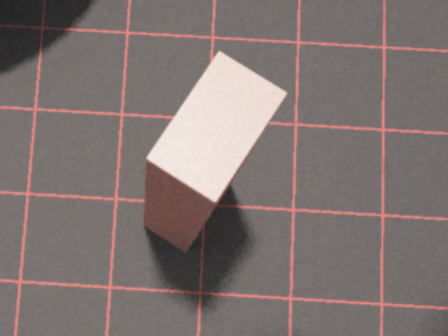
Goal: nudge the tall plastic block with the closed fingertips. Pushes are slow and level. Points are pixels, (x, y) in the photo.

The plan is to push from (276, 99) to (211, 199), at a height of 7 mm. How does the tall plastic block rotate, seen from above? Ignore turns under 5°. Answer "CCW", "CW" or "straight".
CW
